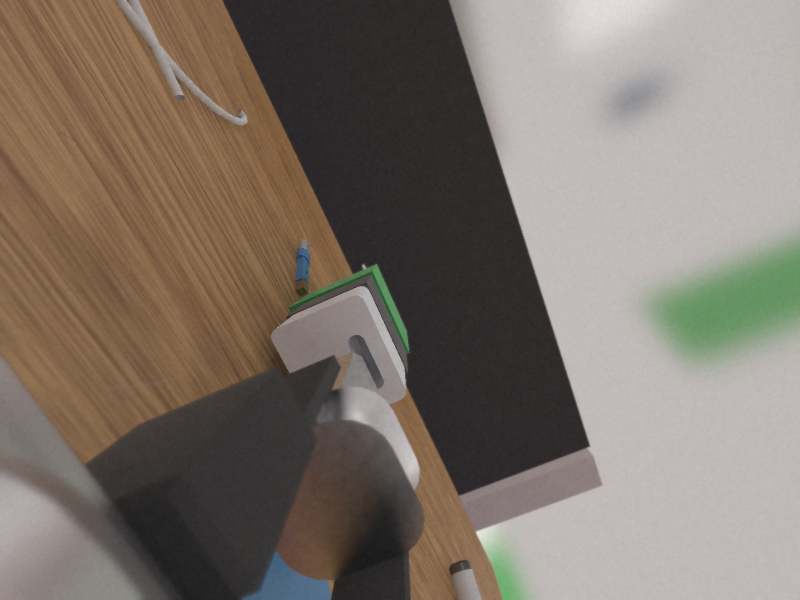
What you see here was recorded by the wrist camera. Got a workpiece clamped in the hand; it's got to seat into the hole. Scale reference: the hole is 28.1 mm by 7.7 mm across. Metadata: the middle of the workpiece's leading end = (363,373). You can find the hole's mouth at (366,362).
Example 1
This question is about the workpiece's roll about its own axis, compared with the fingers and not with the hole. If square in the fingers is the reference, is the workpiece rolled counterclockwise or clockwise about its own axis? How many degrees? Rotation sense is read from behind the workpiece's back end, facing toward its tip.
0 deg
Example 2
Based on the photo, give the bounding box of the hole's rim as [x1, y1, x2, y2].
[348, 334, 383, 389]
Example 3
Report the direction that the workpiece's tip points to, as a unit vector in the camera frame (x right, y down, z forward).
[-0.02, -0.20, 0.98]
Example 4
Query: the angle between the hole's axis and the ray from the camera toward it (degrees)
24
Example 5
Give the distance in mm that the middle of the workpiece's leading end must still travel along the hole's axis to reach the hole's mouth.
11.2 mm
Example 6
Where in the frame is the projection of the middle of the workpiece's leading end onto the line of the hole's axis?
(363,373)
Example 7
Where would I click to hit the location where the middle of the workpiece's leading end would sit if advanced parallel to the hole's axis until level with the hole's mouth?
(366,362)
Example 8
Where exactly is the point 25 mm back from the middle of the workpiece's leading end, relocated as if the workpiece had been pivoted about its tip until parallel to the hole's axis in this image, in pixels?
(356,405)
